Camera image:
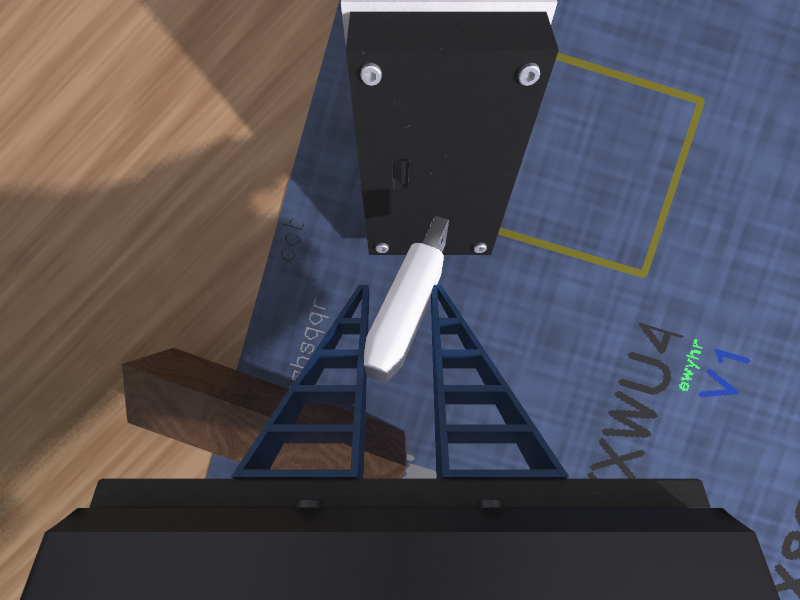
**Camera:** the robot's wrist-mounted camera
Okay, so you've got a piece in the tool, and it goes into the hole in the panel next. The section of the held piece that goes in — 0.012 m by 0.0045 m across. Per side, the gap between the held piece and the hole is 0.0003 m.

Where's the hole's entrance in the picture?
x=400, y=174
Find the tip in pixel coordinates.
x=440, y=230
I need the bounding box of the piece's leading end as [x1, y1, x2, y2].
[432, 214, 449, 244]
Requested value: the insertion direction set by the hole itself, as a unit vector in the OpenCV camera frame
[0.00, -0.87, 0.49]
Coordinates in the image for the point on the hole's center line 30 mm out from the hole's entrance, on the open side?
x=400, y=253
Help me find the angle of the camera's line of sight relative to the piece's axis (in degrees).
51
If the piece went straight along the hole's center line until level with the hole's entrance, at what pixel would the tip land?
x=437, y=188
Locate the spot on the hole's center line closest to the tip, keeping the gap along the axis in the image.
x=400, y=217
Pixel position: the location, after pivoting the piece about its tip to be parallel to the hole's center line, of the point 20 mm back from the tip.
x=443, y=286
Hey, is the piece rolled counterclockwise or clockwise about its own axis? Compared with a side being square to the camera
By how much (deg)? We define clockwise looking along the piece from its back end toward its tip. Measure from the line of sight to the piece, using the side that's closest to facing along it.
11° counterclockwise
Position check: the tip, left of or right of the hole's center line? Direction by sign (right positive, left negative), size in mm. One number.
+11.7
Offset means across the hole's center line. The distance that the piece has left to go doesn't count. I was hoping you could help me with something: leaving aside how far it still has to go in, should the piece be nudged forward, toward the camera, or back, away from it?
forward
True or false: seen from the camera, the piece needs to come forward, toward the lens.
True
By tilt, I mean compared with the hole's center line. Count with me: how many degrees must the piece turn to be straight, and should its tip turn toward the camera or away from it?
3 degrees, toward the camera.
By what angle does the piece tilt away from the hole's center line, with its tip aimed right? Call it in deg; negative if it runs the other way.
+22
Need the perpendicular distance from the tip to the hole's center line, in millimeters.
13.5
